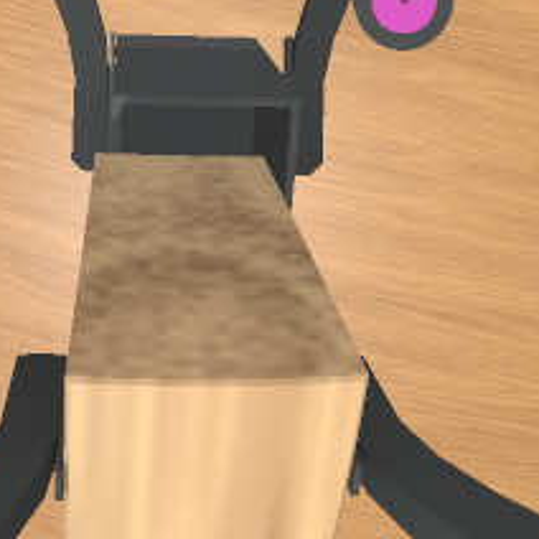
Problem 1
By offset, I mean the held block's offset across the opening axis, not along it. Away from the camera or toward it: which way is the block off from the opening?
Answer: away
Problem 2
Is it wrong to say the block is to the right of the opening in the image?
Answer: Yes
